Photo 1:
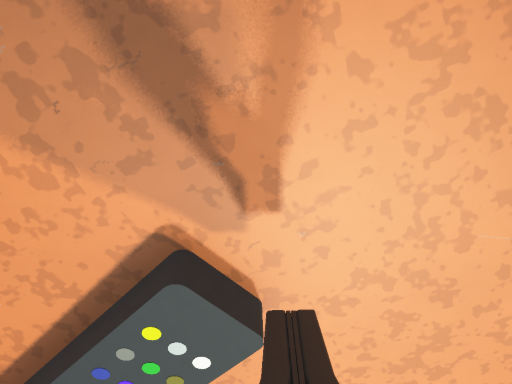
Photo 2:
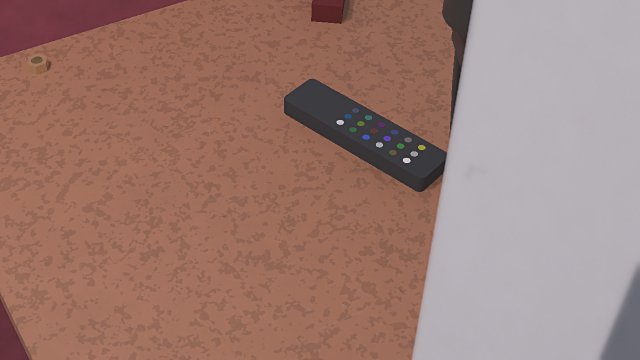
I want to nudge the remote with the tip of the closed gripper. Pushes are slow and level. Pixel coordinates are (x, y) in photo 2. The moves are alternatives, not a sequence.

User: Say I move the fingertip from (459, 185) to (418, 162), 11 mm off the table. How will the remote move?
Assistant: It slides along with almost no turn.

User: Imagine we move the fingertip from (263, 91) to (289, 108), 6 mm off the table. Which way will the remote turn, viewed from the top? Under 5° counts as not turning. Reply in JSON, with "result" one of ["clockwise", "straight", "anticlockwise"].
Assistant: {"result": "straight"}

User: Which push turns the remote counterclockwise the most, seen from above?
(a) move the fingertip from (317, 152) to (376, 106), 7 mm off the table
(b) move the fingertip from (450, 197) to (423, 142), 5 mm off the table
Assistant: (b)
